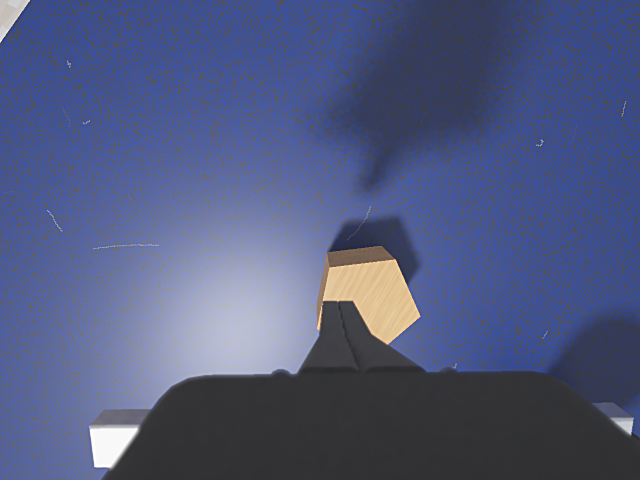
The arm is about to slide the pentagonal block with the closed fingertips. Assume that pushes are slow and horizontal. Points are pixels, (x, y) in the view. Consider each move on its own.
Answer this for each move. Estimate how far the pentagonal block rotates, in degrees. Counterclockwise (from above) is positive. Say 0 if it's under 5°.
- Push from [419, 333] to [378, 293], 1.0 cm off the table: 8
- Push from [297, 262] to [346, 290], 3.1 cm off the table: 0
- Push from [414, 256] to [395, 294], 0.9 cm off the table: -25
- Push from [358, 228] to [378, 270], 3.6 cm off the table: -11
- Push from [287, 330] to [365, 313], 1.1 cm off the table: 29
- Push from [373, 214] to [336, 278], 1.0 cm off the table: 20
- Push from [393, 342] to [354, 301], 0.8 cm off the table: -29
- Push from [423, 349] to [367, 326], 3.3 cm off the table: -23
